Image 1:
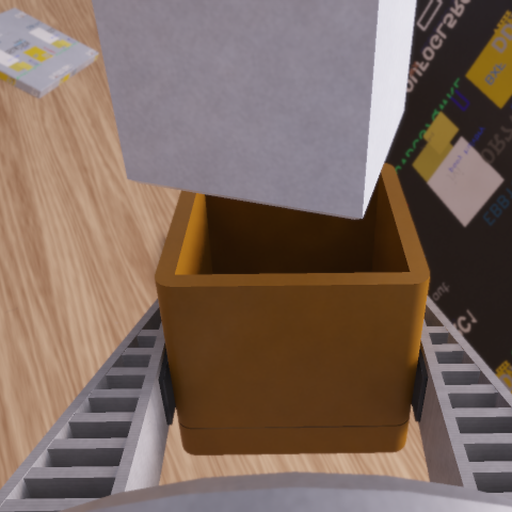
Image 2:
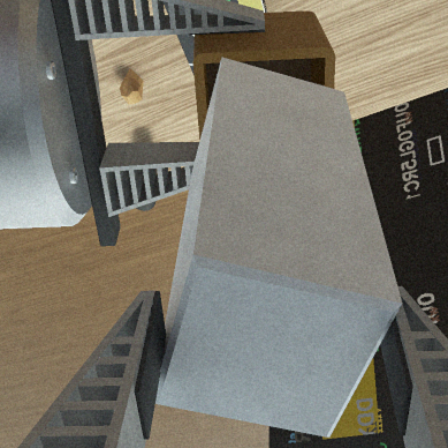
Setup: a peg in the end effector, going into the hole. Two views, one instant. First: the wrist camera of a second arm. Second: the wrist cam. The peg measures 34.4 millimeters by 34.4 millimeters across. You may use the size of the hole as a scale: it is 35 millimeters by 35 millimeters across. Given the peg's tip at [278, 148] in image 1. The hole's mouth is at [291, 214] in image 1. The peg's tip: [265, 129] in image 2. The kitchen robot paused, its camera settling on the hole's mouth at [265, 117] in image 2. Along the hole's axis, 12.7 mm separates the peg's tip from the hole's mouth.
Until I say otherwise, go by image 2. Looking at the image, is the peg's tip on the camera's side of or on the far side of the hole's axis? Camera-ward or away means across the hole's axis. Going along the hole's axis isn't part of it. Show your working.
Image 2: tip at [265, 129], hole at [265, 117]
Image 1: tip at [278, 148], hole at [291, 214]
Let g be the gap along the axis, d the offset away from image 2's camera, and s the offset to the right in image 2
s ≈ -0.7 mm
In image 2 it looks 3.3 mm out along the axis: 0.41 g + 0.91 d = 3.3
In image 1 it looks 10.5 mm out along the axis: 0.86 g + 0.07 d + 0.5 s = 10.5
Solving: g = 12.8 mm, d = -2.1 mm
Answer: Camera's side
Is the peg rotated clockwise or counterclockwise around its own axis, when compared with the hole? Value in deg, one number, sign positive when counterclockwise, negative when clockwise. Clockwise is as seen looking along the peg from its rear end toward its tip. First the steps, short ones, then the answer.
Across its tip, its midline runs from [211, 114] to [319, 144]
Matched to the hole, that would run from [209, 131] to [322, 128]
So it's rolled about 18° clockwise
Answer: -18
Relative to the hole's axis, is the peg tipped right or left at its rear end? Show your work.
Tip at [265, 129]
50 mm back along its center line: [267, 227]
If it were straight, that would be at [283, 226]
The difference has a component of 15.8 px left
At about 4.53 px/mm, that's 15.8 / 4.53 = 3.5 mm
Its rear end leans asin(3.5 / 50) = 4° that way, so its tip points right
Answer: Left
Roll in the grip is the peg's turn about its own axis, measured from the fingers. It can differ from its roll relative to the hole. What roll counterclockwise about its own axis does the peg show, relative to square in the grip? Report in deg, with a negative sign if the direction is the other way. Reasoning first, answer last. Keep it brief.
Across its tip, its midline runs from [211, 114] to [319, 144]
Square in the fingers, that would run from [209, 131] to [322, 128]
So it's rolled about 18° clockwise
Answer: -18
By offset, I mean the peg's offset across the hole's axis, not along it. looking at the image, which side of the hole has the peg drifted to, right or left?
left
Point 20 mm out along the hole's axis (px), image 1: [290, 102]
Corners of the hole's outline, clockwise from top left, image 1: [202, 170], [379, 168], [410, 272], [174, 274]
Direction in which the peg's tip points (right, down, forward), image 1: [0.00, 0.80, 0.60]
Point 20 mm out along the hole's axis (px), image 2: [271, 147]
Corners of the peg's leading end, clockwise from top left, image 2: [225, 61], [338, 93], [301, 190], [198, 163]
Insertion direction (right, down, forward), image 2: [-0.07, -0.57, 0.82]
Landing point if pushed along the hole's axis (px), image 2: [262, 111]
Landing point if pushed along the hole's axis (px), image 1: [280, 217]
